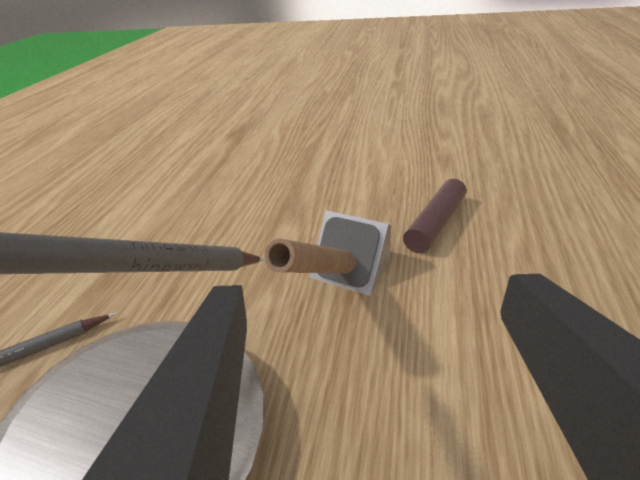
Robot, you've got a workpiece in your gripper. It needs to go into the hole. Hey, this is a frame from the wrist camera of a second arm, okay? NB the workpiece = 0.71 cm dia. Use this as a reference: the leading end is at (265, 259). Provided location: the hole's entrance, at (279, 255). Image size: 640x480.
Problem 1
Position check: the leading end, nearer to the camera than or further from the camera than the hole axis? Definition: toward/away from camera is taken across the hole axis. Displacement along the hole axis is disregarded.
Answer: Further
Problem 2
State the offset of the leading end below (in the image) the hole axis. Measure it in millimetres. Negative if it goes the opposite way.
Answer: 2
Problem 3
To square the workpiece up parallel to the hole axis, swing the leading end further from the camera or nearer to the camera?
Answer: Further
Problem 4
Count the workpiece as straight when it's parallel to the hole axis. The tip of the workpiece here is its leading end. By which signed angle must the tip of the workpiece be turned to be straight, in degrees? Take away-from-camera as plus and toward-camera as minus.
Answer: +6°
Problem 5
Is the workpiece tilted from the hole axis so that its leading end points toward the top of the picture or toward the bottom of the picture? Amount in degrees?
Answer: 2 deg up
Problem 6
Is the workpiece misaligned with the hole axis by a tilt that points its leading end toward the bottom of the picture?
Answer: No
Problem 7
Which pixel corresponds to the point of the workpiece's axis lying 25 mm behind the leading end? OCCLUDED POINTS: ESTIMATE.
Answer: (212, 258)
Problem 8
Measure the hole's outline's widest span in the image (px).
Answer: 24
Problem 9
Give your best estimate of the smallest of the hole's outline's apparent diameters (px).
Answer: 21
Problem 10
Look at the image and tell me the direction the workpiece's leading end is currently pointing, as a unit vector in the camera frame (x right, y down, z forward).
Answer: [0.48, 0.05, 0.88]
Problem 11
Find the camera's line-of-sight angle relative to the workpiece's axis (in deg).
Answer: 36
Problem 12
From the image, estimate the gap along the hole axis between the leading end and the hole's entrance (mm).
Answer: 8
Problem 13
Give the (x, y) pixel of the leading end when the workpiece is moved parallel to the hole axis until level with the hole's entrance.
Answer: (276, 260)
